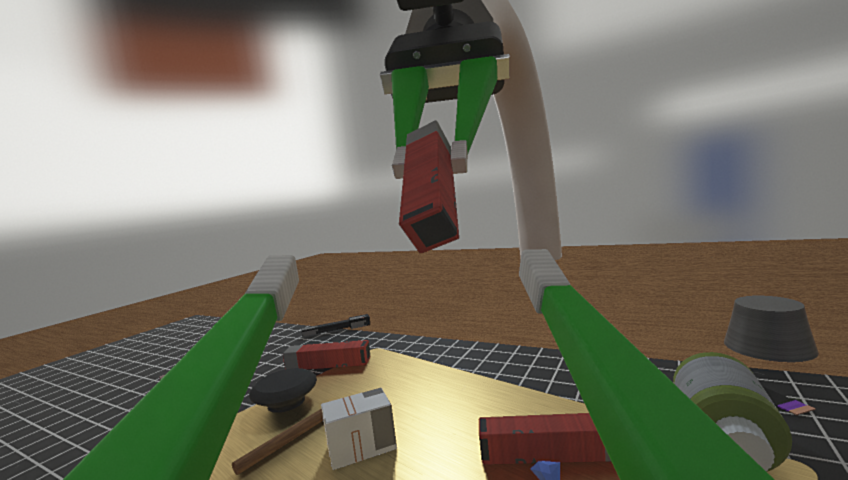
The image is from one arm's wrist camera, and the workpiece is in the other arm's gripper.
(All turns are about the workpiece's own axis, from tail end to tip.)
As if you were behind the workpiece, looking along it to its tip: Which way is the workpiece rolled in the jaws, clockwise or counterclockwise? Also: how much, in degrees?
Clockwise, 19°
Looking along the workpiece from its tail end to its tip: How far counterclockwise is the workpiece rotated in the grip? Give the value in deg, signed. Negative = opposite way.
-19
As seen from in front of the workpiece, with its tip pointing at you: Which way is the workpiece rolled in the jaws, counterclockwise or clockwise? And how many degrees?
Counterclockwise, 19°
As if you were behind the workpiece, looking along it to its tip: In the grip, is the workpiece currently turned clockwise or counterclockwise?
Clockwise
